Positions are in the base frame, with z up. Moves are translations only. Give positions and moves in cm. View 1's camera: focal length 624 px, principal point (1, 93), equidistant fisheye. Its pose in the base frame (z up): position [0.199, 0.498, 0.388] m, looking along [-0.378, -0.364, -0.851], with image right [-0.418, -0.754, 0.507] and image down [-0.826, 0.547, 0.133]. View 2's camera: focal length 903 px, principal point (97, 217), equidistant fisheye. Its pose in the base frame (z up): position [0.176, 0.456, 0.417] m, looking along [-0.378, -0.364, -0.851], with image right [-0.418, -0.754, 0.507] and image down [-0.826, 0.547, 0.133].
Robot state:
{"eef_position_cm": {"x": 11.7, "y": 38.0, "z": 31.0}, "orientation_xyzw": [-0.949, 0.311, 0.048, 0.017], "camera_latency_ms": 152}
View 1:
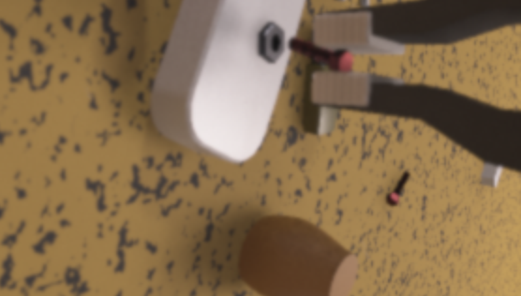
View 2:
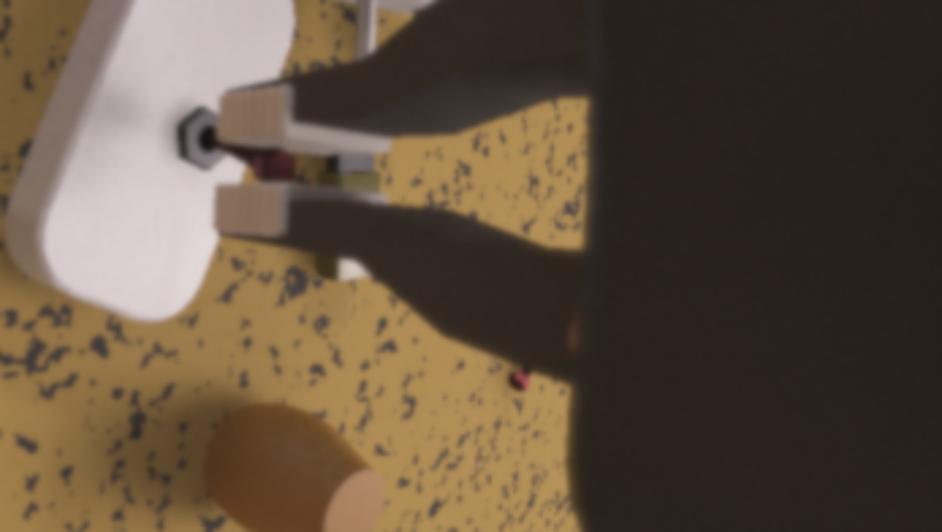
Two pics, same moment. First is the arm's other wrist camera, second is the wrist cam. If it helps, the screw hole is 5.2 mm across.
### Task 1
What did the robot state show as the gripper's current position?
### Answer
{"x": 11.7, "y": 38.0, "z": 31.0}
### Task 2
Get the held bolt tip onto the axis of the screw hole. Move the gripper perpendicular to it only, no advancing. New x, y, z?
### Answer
{"x": 11.5, "y": 37.8, "z": 31.0}
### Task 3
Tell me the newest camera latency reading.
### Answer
152 ms
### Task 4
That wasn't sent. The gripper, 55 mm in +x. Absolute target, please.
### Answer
{"x": 17.2, "y": 38.0, "z": 31.0}
